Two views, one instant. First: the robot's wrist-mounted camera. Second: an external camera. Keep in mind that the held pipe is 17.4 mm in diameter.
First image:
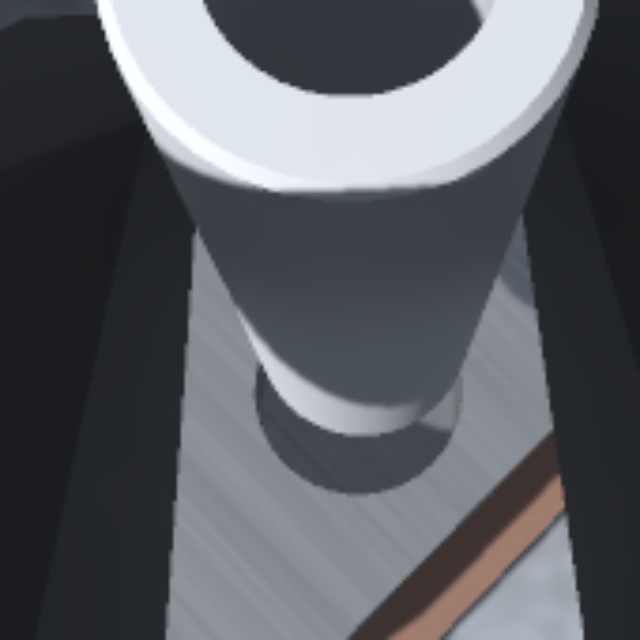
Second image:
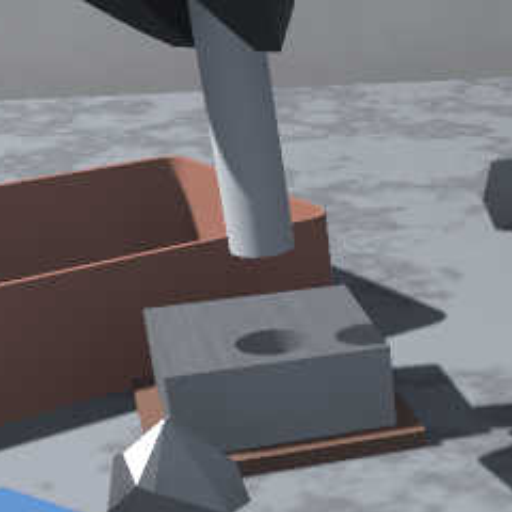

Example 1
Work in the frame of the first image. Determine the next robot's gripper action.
It's lined up and straight, so slide it straight in.

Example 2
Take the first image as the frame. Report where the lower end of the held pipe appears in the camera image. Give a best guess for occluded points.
(363, 329)

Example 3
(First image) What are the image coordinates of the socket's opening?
(359, 388)

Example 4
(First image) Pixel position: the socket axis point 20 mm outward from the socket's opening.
(360, 354)

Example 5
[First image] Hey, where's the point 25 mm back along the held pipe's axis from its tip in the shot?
(361, 274)

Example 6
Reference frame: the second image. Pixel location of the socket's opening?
(271, 341)

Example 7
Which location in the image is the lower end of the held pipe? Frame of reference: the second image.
(262, 247)

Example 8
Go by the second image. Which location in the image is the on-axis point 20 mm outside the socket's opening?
(263, 273)

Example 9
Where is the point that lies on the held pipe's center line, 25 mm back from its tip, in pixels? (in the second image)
(248, 155)

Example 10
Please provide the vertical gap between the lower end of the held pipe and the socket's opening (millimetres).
27

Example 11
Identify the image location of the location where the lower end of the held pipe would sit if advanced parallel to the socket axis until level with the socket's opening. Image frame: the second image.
(274, 341)

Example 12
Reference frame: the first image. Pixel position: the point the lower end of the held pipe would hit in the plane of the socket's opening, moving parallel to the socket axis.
(361, 379)
